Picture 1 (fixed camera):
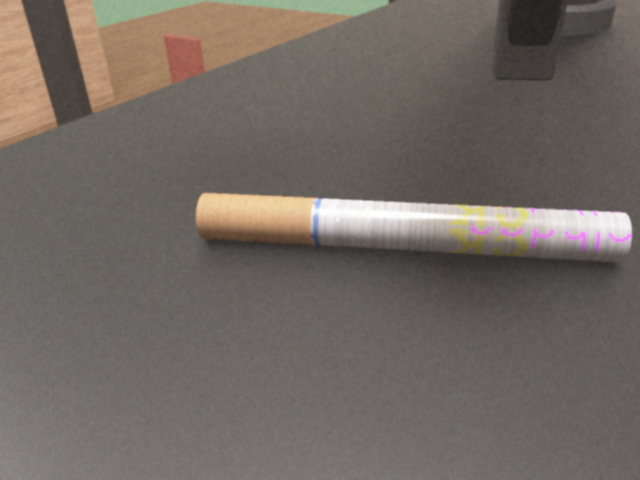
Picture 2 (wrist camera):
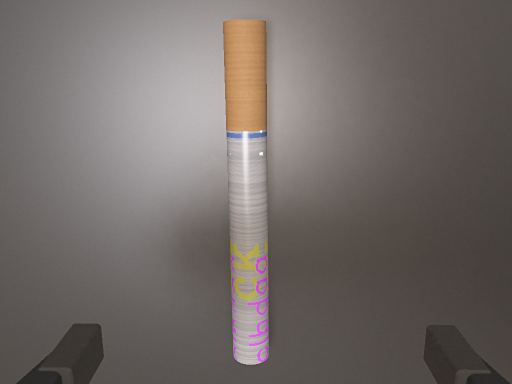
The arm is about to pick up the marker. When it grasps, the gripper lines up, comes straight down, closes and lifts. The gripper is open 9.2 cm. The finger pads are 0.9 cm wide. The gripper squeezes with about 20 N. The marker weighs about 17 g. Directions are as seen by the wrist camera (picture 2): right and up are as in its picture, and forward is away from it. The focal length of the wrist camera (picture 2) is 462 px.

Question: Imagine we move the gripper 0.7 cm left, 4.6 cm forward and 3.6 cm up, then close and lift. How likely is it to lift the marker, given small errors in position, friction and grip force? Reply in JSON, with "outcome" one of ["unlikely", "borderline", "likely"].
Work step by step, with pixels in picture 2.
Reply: Open fingertips: (124, 210) and (362, 210)
Their height above the table: 2.0 cm
Way in: clear.
Between the pads: nothing. They close 0.3 cm short of it.
Answer: {"outcome": "unlikely"}
